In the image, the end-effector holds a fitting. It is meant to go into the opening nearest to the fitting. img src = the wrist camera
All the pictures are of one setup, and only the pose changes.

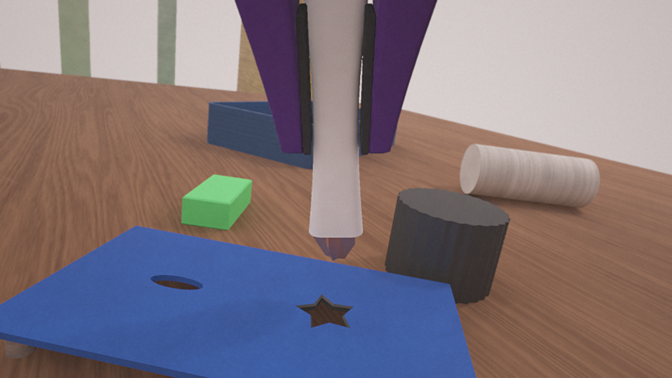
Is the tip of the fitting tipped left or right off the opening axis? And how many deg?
7 degrees right
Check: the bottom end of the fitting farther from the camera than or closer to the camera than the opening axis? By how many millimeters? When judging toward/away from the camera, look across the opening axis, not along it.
6.5 mm farther
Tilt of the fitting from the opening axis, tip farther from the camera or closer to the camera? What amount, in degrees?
9 degrees farther

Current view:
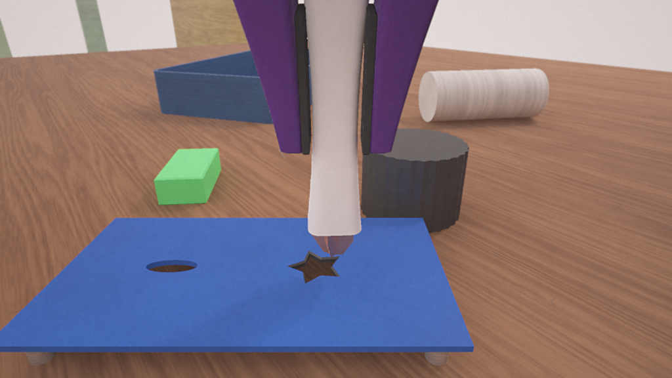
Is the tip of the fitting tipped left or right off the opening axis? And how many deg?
0 degrees
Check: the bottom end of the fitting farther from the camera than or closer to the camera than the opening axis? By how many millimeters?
2.7 mm closer
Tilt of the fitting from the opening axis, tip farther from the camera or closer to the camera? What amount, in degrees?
3 degrees farther

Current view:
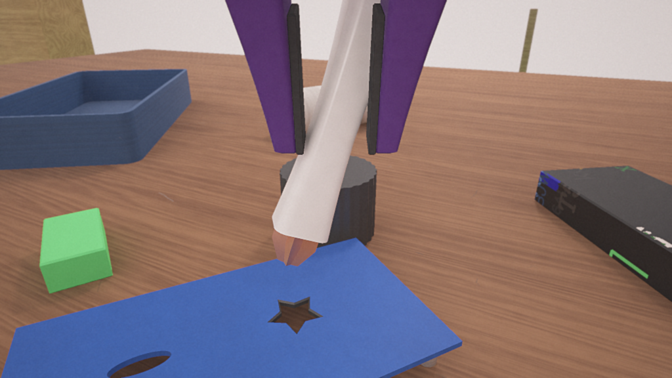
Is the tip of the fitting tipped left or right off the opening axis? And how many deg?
20 degrees left
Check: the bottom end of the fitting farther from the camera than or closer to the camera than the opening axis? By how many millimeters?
5.1 mm closer
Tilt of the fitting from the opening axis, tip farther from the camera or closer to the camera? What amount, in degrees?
8 degrees closer

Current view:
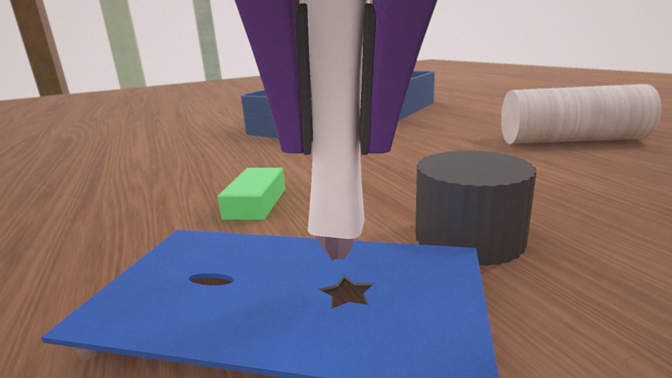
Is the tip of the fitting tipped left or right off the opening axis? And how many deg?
3 degrees left
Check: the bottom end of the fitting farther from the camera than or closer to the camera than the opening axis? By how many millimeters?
1.8 mm farther
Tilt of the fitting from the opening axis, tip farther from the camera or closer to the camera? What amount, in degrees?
3 degrees farther

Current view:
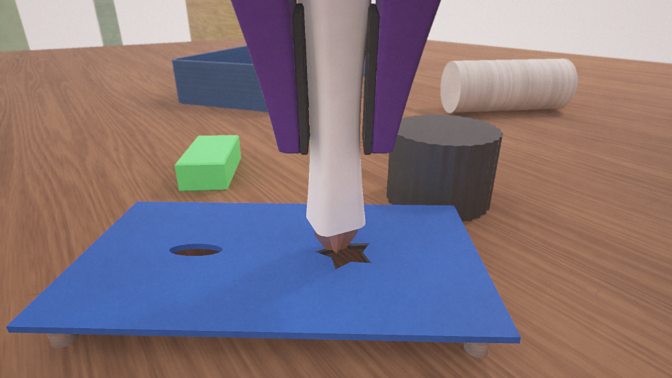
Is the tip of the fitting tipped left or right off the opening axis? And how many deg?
0 degrees
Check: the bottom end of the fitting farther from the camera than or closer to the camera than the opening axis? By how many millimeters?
1.7 mm farther
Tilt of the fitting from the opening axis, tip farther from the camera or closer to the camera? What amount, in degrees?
6 degrees farther

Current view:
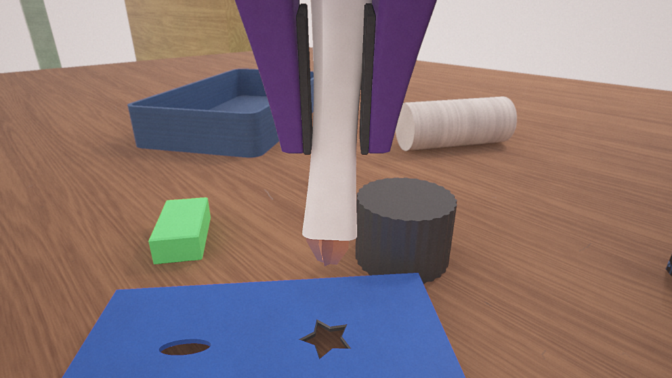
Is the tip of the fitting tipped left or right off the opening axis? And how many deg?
3 degrees left
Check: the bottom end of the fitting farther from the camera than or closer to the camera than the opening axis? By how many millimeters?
2.3 mm closer
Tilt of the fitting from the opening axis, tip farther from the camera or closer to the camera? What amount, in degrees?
5 degrees closer
